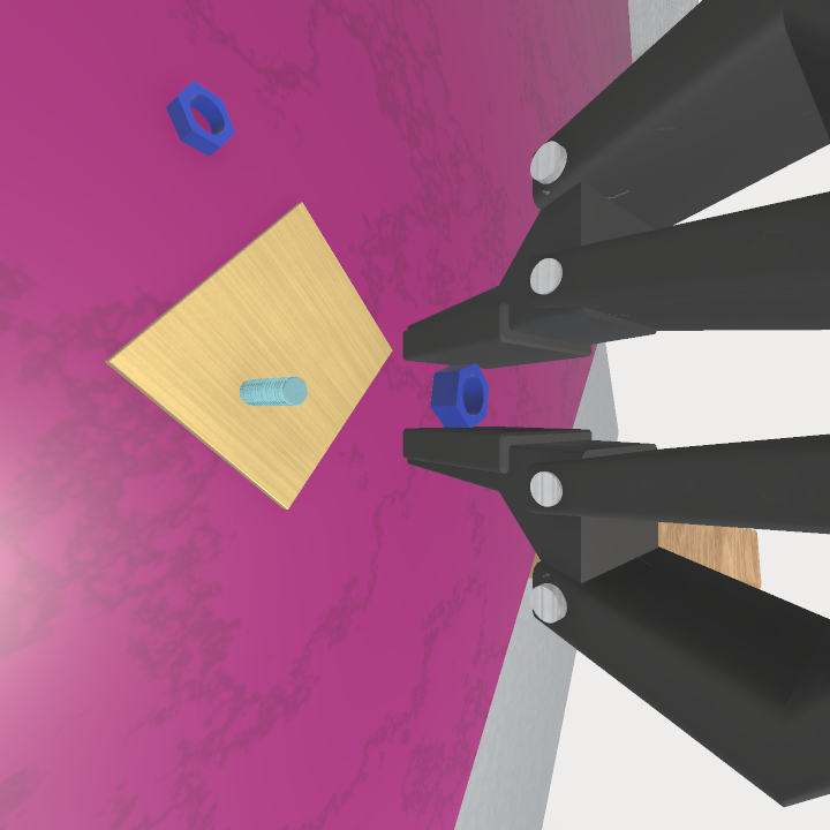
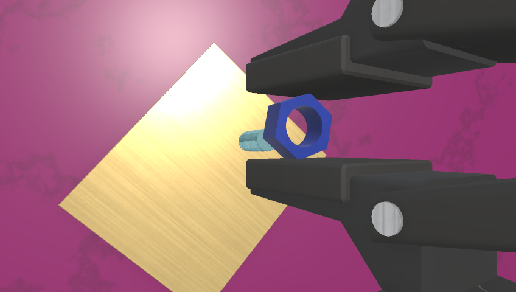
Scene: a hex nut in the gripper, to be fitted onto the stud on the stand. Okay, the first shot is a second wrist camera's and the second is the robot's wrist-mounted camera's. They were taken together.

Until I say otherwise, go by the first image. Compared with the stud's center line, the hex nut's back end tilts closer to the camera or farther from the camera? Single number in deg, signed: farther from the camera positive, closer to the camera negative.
-3

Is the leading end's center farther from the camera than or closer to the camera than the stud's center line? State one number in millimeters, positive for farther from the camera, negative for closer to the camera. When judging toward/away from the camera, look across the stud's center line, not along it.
10

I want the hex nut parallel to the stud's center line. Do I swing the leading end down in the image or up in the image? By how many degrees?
1° up
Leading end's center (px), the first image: (447, 396)
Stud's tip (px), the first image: (296, 391)
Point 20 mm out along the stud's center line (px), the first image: (349, 389)
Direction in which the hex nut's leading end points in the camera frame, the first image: [-0.78, 0.00, 0.63]
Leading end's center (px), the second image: (290, 127)
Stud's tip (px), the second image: (267, 139)
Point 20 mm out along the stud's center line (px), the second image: (292, 138)
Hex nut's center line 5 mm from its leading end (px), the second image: (300, 126)
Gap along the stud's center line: 41 mm
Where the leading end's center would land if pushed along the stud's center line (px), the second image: (238, 134)
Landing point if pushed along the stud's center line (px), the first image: (325, 398)

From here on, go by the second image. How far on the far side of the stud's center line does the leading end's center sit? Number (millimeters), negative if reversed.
-10

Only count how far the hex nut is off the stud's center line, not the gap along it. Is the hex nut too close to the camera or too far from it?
Too close

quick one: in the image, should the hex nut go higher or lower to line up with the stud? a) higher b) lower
b

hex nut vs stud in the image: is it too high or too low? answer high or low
high
